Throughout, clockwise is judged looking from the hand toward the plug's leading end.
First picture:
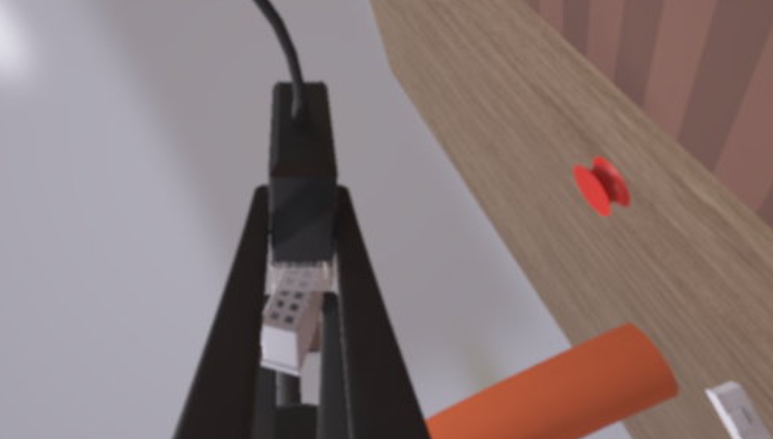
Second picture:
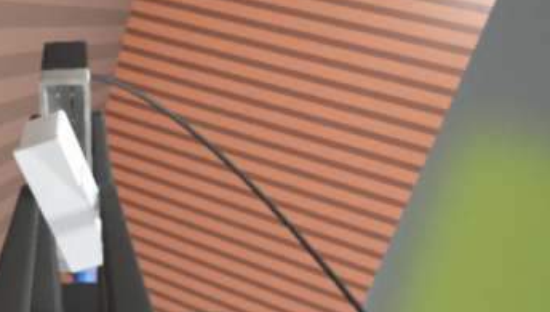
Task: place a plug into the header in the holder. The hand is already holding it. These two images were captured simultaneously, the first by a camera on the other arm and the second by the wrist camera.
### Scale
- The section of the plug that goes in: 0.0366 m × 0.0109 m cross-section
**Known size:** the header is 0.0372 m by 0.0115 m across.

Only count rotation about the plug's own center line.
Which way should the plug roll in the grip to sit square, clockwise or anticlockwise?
clockwise
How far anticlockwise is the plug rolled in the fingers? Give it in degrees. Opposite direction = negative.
22
